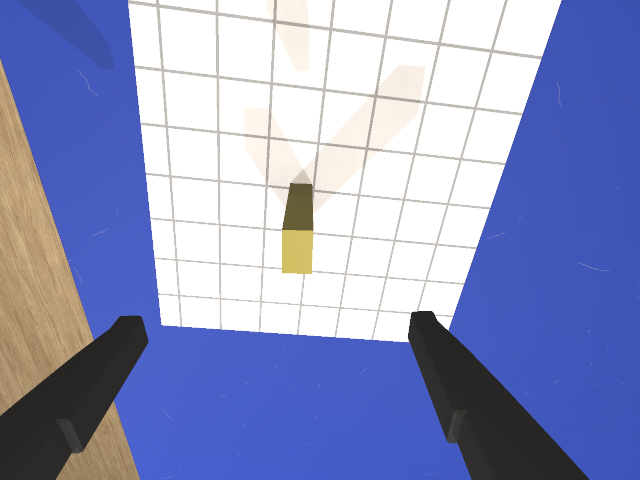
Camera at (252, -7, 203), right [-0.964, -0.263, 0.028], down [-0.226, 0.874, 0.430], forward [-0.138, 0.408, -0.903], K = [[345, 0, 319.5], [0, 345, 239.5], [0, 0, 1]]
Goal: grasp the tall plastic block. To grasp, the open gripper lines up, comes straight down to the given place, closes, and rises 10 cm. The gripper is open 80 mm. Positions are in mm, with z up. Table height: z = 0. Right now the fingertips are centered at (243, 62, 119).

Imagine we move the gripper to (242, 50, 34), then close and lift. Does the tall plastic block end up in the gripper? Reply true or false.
true

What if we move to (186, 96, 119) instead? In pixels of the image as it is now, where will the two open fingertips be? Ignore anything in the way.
(303, 428) and (519, 423)

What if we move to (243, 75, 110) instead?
(155, 339) and (388, 335)

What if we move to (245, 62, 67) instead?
(193, 249) and (374, 247)

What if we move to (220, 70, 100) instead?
(233, 322) and (445, 319)

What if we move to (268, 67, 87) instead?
(114, 268) and (323, 266)

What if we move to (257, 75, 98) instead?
(128, 310) and (346, 307)

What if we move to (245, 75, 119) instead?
(139, 358) and (390, 353)

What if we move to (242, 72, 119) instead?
(149, 352) and (402, 347)
